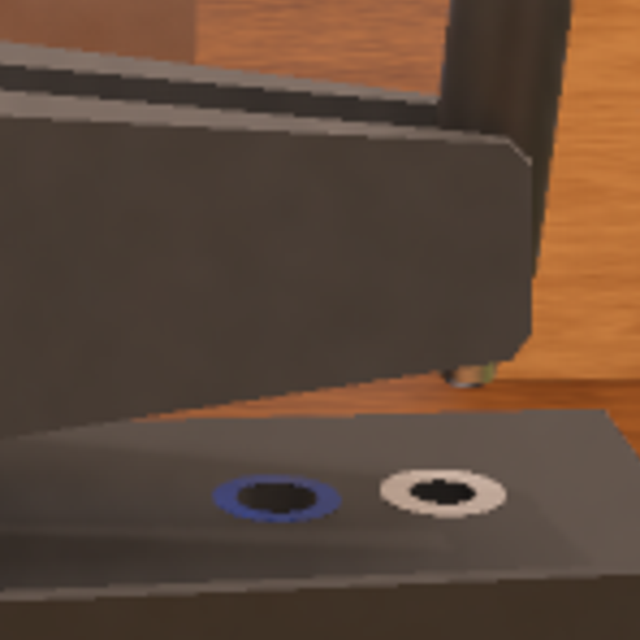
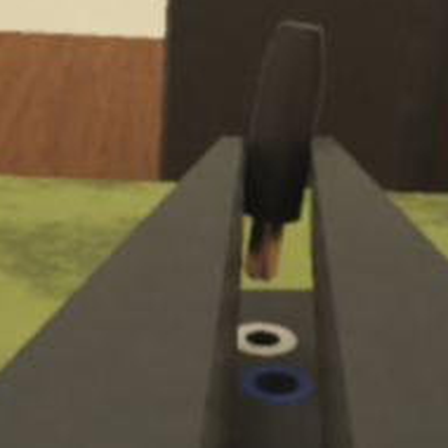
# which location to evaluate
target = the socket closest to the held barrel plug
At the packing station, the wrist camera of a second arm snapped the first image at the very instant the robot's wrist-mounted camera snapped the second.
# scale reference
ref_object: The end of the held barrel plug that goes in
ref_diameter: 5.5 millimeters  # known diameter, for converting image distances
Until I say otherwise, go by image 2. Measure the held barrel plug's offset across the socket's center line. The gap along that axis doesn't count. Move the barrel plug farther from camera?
No
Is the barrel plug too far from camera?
Yes
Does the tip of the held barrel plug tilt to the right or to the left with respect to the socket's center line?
left
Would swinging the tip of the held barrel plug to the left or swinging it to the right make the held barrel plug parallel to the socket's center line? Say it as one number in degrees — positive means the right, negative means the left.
+5
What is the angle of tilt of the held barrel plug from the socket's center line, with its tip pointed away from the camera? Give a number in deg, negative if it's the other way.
-4
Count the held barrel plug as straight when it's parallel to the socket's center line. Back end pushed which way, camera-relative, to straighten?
Toward the camera.
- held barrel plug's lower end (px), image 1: (464, 378)
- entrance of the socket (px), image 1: (442, 492)
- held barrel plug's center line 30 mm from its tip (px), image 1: (505, 52)
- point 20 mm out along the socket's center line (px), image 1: (453, 275)
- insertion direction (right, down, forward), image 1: [-0.10, 0.92, 0.39]
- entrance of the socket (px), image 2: (262, 338)
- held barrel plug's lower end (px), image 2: (259, 277)
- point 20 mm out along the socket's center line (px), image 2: (271, 224)
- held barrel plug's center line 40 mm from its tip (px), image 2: (299, 37)
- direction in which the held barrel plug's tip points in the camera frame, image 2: [-0.16, 0.97, 0.18]
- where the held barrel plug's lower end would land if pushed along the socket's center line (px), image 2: (255, 334)
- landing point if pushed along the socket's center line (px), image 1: (458, 487)
